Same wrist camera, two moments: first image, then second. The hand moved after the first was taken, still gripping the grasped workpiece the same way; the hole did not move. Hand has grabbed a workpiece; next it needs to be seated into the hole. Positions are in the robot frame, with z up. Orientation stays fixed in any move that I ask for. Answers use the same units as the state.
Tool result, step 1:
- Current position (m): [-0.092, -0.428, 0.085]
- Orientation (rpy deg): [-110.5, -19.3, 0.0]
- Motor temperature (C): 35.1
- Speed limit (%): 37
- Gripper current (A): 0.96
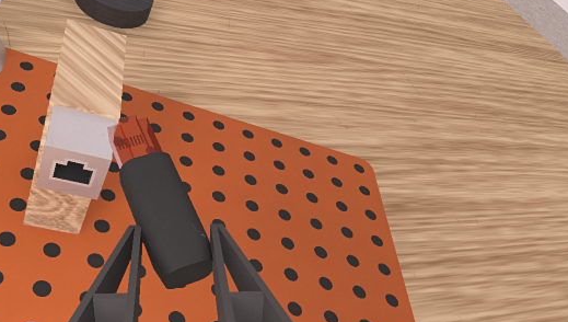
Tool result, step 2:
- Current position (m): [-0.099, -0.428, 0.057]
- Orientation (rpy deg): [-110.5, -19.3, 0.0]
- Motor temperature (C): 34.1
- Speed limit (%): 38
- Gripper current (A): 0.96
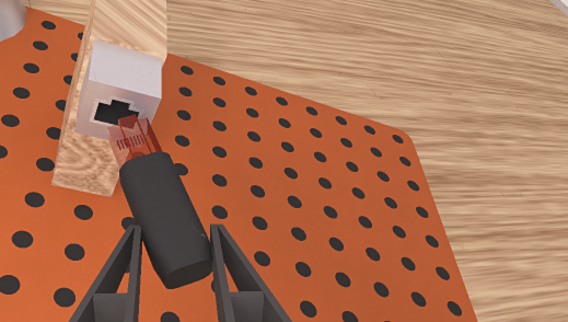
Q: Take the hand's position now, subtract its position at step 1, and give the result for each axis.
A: [-0.007, 0.000, -0.028]
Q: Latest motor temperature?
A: 34.1 C
